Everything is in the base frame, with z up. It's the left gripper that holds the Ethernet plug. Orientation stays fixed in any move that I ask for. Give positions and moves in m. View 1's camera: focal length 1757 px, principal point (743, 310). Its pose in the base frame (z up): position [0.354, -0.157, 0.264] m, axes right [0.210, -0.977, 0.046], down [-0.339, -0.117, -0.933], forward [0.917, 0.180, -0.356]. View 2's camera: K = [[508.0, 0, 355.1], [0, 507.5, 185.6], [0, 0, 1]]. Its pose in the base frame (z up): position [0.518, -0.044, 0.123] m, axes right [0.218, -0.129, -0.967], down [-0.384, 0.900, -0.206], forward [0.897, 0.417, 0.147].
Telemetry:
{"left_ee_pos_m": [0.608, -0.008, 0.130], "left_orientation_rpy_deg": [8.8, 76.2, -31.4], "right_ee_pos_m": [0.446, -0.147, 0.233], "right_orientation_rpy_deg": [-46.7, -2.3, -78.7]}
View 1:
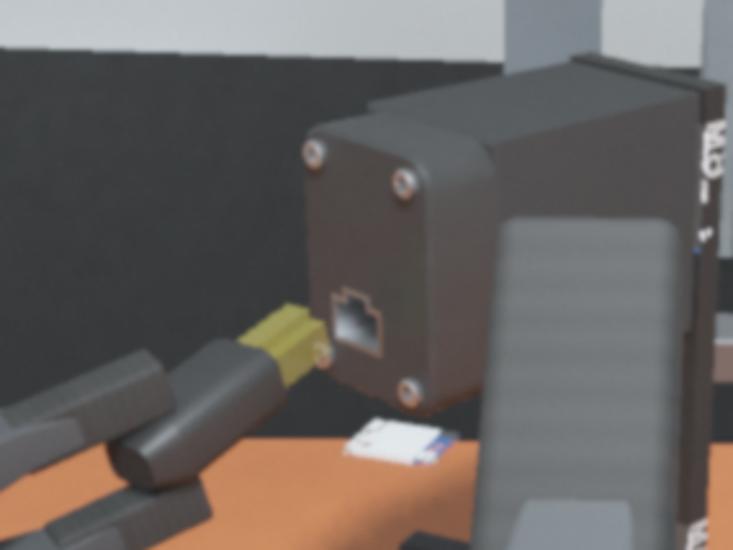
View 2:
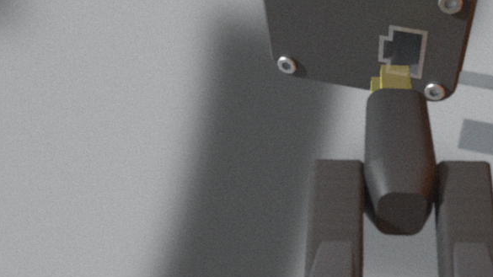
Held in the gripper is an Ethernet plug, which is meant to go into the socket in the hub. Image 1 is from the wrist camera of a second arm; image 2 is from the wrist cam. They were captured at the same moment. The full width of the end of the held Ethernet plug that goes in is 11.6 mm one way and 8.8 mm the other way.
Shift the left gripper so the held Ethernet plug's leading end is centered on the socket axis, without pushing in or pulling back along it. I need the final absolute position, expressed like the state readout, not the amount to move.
[0.607, -0.010, 0.129]
